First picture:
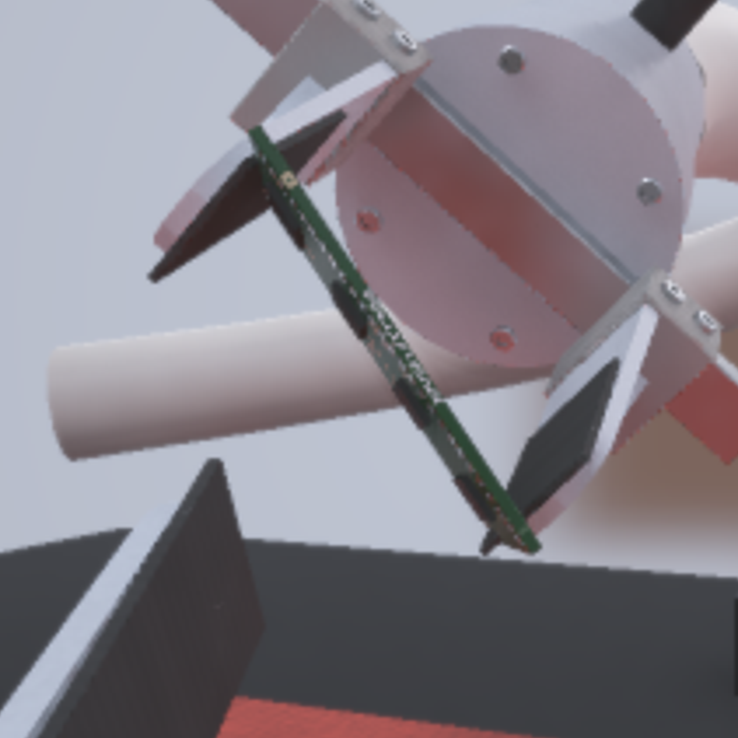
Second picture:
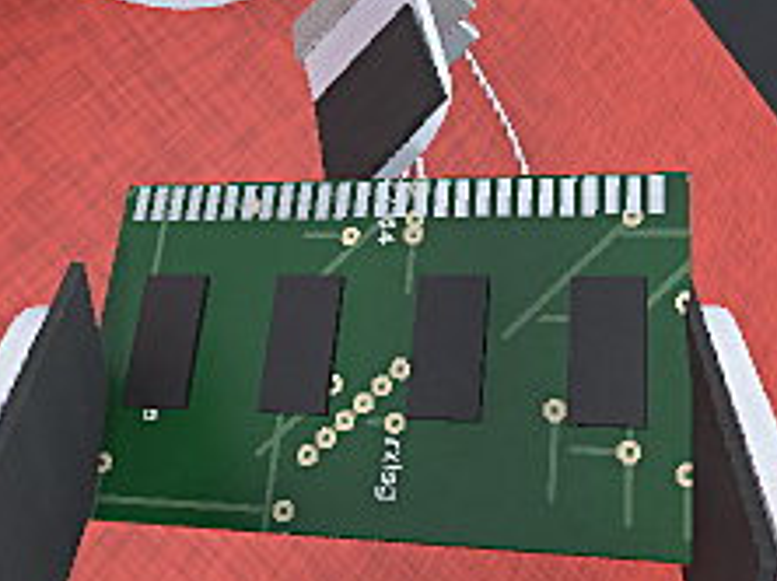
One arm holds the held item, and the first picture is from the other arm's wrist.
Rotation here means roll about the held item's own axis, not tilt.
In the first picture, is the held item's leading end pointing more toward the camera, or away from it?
toward
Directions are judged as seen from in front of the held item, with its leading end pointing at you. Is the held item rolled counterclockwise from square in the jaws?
no
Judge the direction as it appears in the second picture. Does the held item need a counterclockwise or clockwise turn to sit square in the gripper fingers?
clockwise
